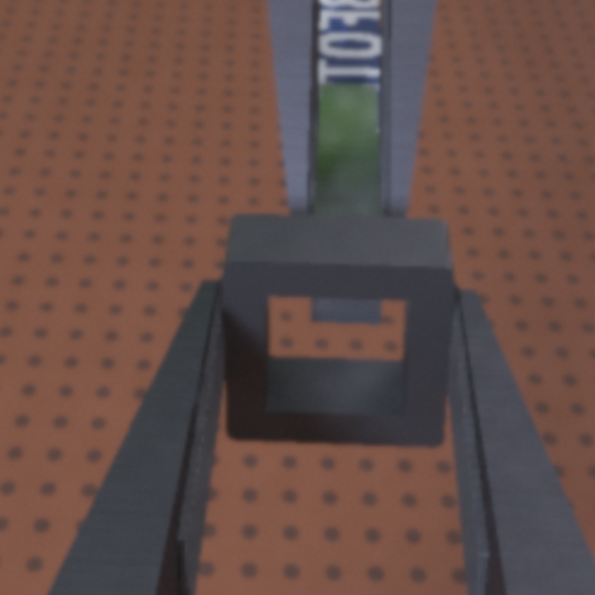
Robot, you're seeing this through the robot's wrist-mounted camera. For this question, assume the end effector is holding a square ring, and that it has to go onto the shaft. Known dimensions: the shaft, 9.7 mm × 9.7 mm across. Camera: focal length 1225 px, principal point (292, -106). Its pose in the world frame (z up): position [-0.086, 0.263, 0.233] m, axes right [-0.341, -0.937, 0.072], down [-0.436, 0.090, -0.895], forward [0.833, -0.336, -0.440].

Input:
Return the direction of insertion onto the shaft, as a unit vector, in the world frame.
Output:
[0.92, -0.39, -0.09]
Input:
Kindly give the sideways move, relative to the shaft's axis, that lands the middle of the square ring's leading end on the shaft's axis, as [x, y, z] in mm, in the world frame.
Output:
[-0.6, -1.2, -1.2]
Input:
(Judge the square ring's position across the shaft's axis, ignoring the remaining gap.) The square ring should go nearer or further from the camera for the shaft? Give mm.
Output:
Further, 1.4 mm.
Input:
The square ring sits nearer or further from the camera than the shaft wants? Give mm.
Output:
Nearer, 1.4 mm.
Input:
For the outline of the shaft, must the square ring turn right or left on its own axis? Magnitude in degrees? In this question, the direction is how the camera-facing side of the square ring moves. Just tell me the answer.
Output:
0°
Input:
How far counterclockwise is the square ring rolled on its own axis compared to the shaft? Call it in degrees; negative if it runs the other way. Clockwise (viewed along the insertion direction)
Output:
0
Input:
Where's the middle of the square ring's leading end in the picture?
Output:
(337, 303)
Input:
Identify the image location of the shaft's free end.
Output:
(346, 294)
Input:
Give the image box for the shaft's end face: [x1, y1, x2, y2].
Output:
[310, 264, 383, 324]
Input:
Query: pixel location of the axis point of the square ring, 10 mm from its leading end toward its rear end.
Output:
(336, 356)
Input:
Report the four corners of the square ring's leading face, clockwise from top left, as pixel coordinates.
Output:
(230, 211), (448, 217), (438, 391), (232, 384)
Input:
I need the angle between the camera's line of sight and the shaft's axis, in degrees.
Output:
39
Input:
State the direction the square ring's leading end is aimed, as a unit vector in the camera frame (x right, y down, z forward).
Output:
[0.04, -0.35, 0.93]
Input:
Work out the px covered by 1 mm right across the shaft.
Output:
7.3
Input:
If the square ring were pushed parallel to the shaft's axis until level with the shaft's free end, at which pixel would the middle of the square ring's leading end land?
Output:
(337, 286)
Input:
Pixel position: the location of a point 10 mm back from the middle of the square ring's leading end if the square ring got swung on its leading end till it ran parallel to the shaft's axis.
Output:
(336, 356)
